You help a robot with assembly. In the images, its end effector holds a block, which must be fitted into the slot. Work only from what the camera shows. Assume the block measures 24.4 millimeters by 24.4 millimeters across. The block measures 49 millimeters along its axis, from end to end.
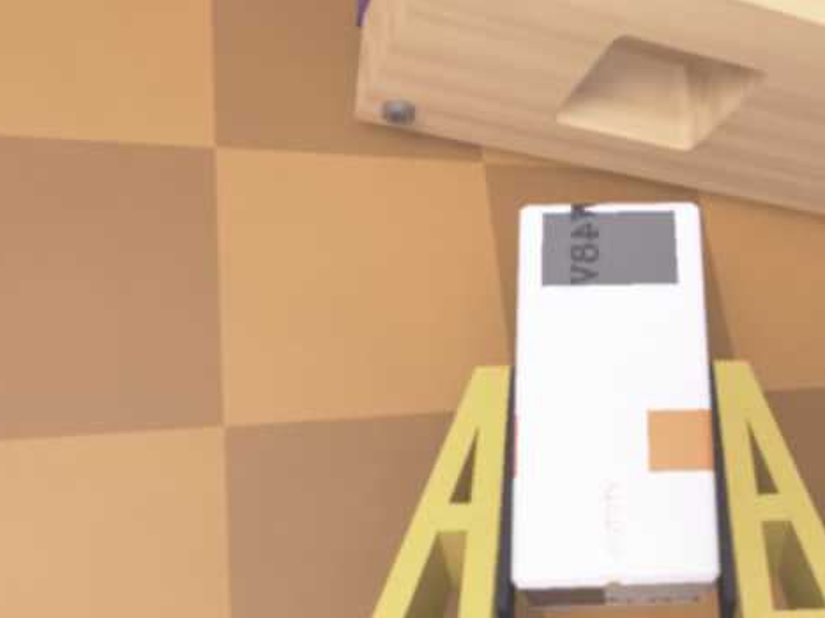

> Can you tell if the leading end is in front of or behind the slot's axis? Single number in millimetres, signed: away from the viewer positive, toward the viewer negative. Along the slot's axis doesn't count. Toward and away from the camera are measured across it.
0

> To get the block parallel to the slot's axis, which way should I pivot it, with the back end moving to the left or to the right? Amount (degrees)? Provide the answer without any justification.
Right, 1°

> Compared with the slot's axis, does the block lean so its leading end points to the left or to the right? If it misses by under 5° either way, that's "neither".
neither

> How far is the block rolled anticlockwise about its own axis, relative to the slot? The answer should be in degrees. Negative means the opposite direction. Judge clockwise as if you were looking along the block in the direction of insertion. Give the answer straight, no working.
26

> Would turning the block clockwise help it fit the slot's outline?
Yes.

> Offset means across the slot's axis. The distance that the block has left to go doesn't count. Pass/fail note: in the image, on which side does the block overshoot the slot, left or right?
Left

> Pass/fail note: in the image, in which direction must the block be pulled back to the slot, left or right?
Right

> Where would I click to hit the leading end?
(610, 239)

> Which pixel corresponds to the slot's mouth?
(657, 97)

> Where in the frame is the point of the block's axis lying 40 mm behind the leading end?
(615, 519)

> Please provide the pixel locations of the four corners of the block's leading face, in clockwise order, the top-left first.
(526, 205), (692, 202), (683, 268), (538, 271)

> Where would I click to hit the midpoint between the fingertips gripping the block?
(612, 384)

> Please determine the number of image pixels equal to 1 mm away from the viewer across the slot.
3.4

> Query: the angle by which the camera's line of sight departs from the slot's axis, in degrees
58°

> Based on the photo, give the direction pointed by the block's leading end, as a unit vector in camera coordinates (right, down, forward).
[-0.03, -0.90, 0.44]

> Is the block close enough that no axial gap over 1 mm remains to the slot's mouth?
No

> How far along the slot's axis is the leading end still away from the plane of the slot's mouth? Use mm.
24 mm

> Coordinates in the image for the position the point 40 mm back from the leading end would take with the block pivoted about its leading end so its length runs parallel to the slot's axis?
(619, 519)

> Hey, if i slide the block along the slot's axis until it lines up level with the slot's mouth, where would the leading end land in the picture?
(605, 98)
